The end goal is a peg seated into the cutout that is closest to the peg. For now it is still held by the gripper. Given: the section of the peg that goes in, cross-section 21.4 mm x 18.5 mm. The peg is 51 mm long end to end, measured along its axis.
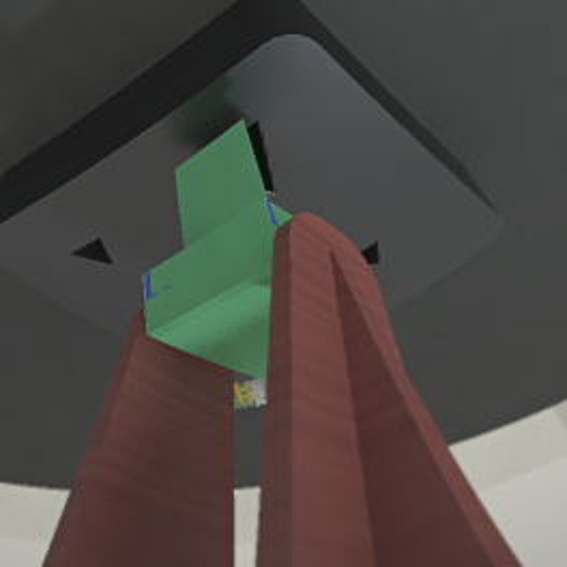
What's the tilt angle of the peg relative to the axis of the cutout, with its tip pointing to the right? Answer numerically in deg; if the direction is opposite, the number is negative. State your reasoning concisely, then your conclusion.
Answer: Tip at (225, 156)
30 mm back along its center line: (248, 246)
If it were straight, that would be at (240, 248)
The difference has a component of 7.9 px to the right
At about 5.21 px/mm, that's 7.9 / 5.21 = 1.5 mm
Its back end leans asin(1.5 / 30) = 3° that way, so its tip points to the left
So: -3

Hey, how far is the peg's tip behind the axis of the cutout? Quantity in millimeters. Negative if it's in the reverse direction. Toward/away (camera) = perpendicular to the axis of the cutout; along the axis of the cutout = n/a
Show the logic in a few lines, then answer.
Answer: Tip at (225, 156), cutout at (237, 165)
Gap along the axis ≈ 3.6 mm
Pushed straight in, it lands at (224, 147)
Its miss has a component of 20.3 px toward the viewer
Scale that way ≈ 2.98 px/mm
Offset = 20.3 / 2.98 = 6.8 mm
So: -6.8

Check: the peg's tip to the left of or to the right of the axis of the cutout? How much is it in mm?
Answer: Left, 2.4 mm

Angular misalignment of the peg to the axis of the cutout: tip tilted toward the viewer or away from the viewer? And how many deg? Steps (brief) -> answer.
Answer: If it were straight, the peg would be seen about 40° from end-on
It's seen about 40° from end-on
Its back end leans 40 - 40 = 0°
So: 0 deg
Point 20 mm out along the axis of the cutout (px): (247, 221)
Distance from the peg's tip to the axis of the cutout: 7.2 mm
